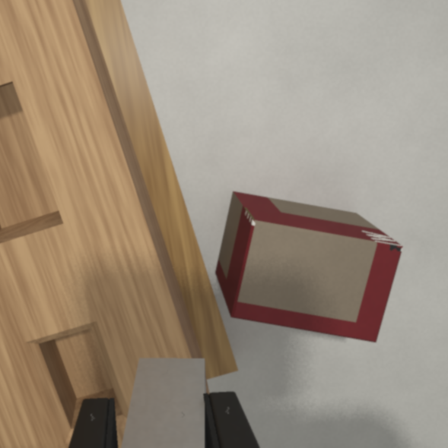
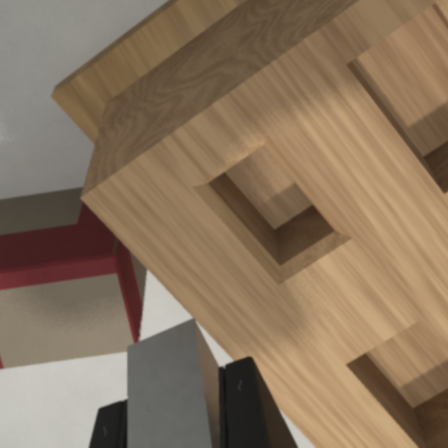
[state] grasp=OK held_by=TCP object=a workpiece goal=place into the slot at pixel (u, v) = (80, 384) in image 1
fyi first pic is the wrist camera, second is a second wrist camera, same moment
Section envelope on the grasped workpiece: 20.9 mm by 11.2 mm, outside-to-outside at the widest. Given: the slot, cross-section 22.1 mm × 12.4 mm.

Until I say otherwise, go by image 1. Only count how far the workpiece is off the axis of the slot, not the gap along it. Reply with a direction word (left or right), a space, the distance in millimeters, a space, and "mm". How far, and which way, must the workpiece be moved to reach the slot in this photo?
left 18.9 mm
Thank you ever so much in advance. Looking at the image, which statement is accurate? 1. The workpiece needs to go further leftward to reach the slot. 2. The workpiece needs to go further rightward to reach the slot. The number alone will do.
1
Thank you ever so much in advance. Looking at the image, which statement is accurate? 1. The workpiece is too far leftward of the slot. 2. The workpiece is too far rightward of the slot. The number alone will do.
2
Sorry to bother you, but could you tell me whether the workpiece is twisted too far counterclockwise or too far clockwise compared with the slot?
Clockwise
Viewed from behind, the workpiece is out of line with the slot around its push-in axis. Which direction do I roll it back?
Counterclockwise
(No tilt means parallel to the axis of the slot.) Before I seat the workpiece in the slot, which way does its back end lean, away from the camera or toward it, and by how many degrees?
Away from the camera, by 2 degrees.
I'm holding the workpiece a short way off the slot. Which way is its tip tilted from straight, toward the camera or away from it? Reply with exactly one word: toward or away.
toward
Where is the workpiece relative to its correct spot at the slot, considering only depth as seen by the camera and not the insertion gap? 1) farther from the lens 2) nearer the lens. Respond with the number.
2
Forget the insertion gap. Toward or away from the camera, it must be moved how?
Away from the camera
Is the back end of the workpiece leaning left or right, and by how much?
Left, 6°
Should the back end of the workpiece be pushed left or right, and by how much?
Right, 6°
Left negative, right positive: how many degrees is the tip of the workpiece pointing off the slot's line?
6°
